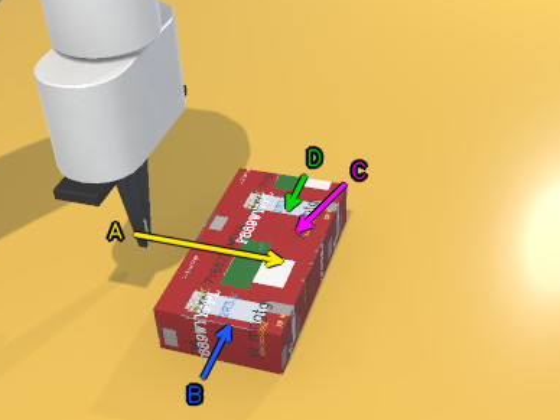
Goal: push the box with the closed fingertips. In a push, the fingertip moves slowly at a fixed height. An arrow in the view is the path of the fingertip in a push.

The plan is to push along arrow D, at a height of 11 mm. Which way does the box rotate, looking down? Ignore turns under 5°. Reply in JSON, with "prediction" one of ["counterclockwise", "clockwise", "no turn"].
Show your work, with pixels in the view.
The push goes from (304, 176) to (288, 208).
In the view, it goes mostly down.
The center of mass is at (259, 261).
The push's line passes through the center of mass.
Pushing down, through the center of mass, slides it with almost no turn.
Answer: {"prediction": "no turn"}
